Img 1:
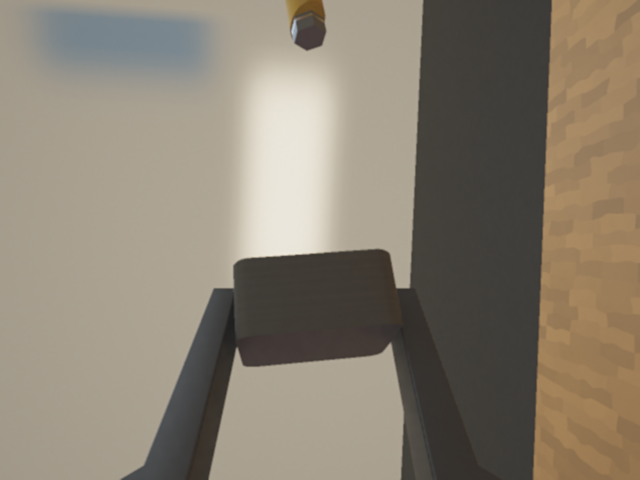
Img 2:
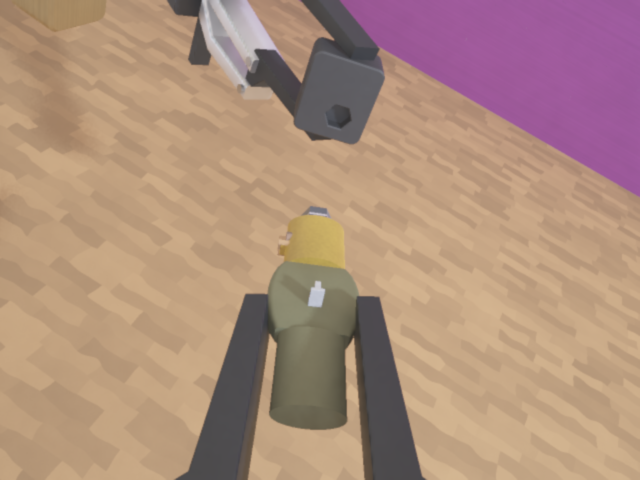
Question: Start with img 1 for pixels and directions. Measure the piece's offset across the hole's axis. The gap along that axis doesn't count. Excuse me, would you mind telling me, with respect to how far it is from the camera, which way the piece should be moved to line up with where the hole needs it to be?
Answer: Farther from the camera

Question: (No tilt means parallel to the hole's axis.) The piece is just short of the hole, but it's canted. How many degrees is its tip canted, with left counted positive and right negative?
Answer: -2°

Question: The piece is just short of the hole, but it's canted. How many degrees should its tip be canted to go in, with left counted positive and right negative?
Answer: +2°

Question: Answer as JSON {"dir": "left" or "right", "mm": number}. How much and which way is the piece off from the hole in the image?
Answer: {"dir": "right", "mm": 1.6}
